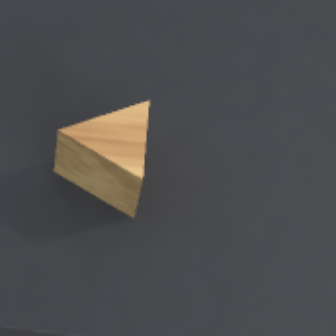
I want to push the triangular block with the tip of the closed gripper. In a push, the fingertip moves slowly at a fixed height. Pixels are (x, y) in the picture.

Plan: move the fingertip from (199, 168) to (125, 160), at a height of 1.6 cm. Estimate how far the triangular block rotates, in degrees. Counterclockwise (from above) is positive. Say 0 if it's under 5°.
0
